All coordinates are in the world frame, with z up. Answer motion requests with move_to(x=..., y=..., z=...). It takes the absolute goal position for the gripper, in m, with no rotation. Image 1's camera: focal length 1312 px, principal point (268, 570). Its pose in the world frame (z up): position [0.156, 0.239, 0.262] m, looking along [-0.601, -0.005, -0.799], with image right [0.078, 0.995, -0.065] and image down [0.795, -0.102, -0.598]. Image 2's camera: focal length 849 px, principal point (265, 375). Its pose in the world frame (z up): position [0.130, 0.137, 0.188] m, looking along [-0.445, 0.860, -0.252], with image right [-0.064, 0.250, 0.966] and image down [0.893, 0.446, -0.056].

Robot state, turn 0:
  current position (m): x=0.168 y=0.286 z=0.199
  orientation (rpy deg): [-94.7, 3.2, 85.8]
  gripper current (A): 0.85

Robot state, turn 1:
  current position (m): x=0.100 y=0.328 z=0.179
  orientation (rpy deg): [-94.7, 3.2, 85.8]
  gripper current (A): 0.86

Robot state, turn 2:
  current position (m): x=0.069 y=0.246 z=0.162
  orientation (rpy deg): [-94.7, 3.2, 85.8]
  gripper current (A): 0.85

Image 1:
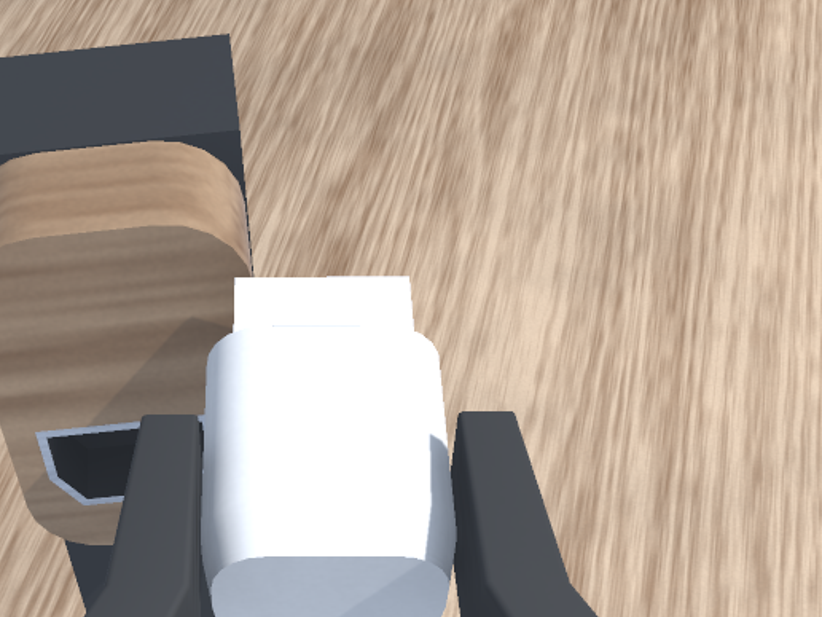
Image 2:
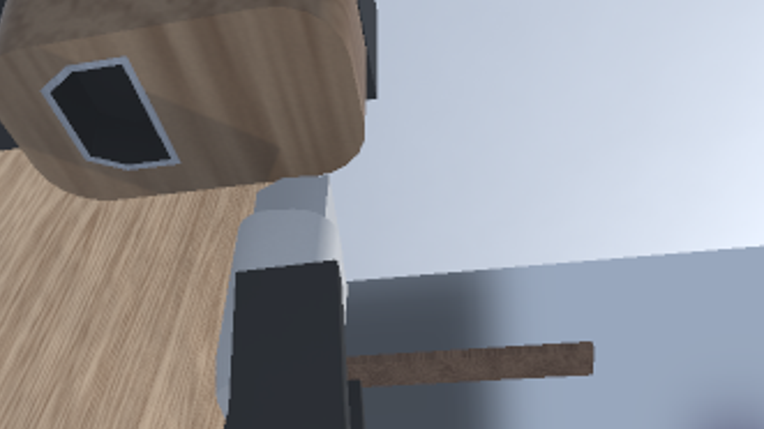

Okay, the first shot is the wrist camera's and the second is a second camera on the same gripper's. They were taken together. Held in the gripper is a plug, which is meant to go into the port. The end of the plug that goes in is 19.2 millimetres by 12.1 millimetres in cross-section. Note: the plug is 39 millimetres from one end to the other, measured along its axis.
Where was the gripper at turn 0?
x=0.168 y=0.286 z=0.199
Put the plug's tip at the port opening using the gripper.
move_to(x=0.067, y=0.221, z=0.138)
